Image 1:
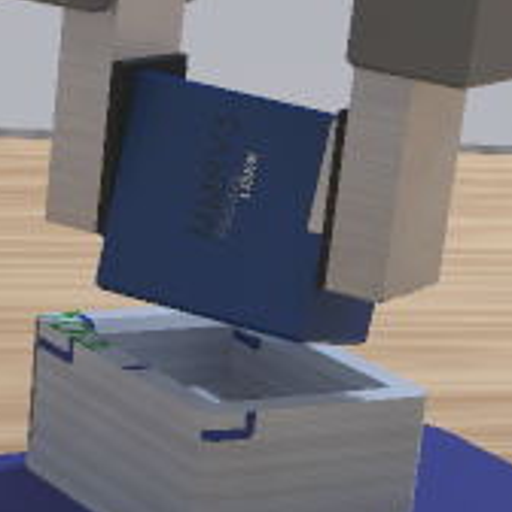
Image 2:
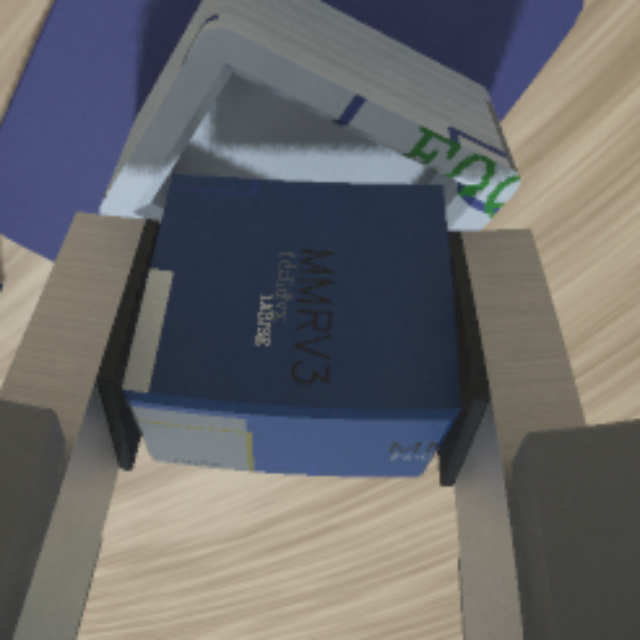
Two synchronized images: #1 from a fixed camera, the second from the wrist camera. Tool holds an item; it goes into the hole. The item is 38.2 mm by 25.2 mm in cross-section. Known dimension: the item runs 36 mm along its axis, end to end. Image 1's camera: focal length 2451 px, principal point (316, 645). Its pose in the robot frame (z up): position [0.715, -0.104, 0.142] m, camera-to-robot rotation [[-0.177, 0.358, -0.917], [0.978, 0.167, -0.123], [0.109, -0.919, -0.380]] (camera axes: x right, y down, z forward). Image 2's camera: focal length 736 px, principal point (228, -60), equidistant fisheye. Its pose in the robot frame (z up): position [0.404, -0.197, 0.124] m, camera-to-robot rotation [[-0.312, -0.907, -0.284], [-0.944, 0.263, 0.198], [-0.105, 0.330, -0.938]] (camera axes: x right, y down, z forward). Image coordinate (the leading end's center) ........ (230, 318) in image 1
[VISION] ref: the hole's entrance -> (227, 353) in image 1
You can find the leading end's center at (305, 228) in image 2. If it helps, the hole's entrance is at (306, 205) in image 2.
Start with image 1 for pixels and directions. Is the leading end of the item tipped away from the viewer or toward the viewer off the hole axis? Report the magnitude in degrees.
toward, 10°

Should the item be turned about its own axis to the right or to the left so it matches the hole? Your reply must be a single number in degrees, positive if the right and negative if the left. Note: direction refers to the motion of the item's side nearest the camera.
-29

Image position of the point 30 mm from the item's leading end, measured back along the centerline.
(270, 136)

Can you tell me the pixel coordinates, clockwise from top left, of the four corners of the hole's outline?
(86, 323), (234, 313), (374, 384), (219, 398)

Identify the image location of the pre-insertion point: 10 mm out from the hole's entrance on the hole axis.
(233, 294)

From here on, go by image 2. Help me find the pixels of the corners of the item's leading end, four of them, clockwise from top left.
(180, 173), (434, 184), (412, 272), (193, 261)

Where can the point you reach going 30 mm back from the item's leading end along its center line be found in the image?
(291, 409)

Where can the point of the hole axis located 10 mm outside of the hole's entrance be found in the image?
(304, 247)

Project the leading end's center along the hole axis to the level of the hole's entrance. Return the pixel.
(305, 203)

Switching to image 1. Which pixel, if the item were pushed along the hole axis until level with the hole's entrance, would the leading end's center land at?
(226, 354)
